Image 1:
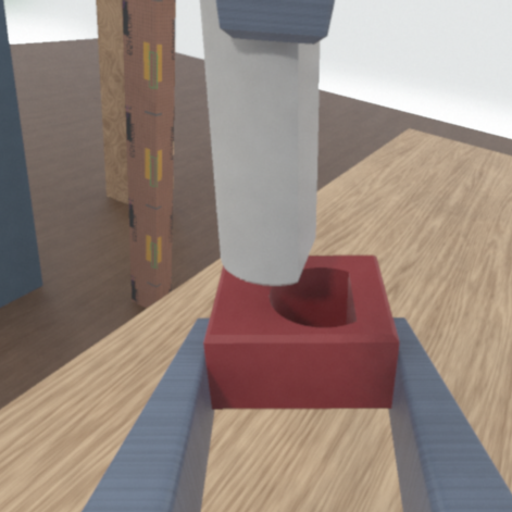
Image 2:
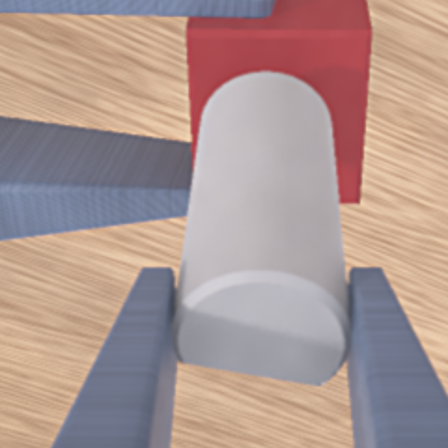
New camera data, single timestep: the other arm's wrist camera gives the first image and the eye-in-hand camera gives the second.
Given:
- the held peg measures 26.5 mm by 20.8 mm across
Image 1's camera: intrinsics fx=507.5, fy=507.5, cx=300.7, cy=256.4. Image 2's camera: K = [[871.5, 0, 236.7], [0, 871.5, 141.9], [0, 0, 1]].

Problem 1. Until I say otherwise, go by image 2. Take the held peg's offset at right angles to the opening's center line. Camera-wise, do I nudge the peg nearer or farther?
farther
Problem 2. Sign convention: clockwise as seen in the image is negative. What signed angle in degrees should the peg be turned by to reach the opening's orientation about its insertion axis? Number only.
12
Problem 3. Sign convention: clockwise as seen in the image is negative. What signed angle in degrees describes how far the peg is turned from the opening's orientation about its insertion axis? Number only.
-12
